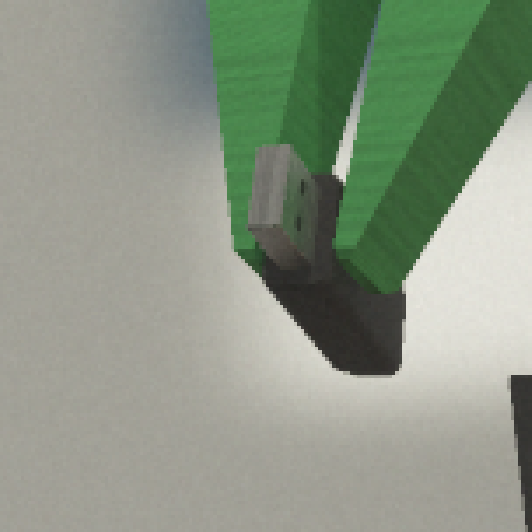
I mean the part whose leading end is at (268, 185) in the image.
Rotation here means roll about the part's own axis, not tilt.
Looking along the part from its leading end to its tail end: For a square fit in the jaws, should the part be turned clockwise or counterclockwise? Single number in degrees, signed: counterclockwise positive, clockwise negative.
-7.0
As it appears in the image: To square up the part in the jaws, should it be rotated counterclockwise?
No
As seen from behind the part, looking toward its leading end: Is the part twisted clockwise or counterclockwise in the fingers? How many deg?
Clockwise, 7.0°
